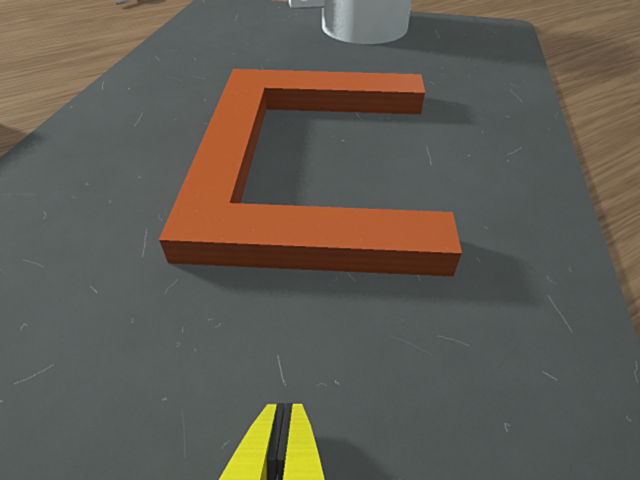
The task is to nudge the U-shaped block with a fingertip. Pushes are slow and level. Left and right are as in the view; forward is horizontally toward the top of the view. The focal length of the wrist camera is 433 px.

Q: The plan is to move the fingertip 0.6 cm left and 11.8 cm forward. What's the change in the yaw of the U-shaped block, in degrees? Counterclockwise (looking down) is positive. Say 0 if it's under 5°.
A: 0
